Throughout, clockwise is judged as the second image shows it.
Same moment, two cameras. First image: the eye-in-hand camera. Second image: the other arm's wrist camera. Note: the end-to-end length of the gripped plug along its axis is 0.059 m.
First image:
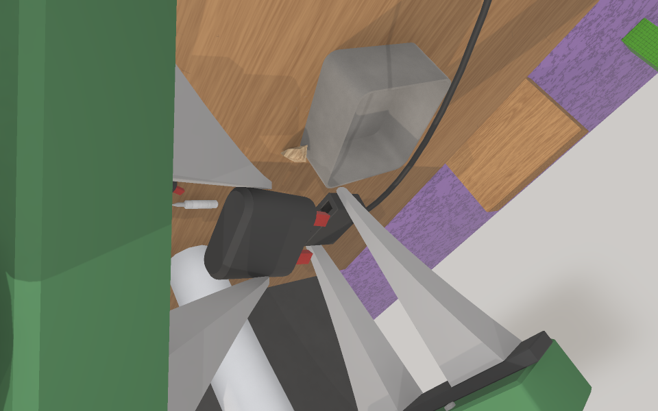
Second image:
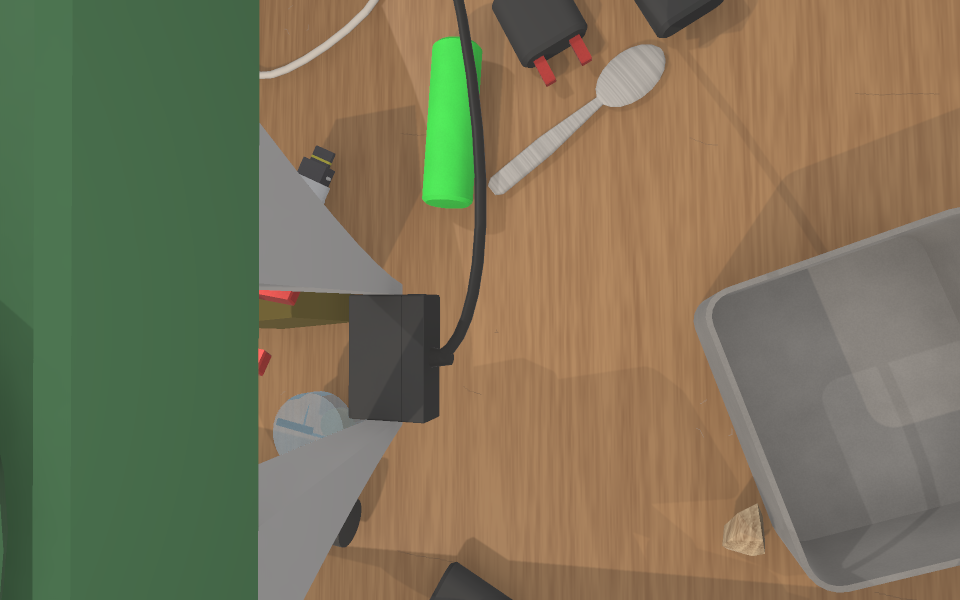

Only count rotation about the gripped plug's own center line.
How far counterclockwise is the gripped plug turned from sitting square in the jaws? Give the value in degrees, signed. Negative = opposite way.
25
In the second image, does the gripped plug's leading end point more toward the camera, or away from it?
toward
